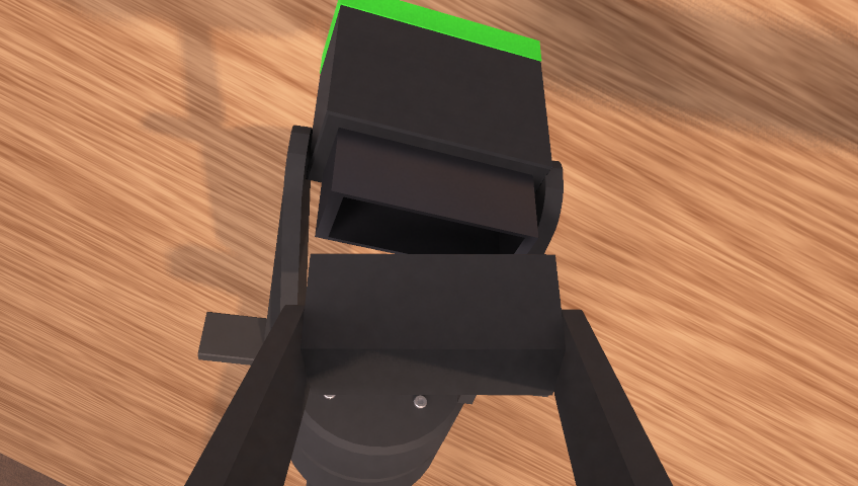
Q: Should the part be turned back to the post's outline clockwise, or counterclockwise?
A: clockwise
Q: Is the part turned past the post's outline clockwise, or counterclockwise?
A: counterclockwise
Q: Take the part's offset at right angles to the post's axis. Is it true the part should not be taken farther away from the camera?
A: Yes
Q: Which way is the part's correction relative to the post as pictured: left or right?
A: Left
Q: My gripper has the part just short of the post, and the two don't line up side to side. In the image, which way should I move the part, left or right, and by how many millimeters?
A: Left, 1.6 mm
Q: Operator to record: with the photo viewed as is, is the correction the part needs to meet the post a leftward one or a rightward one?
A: Leftward
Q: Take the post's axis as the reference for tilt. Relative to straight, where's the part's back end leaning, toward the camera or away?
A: It's leaning away from the camera.
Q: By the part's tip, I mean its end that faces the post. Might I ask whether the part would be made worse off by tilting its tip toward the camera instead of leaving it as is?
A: Yes
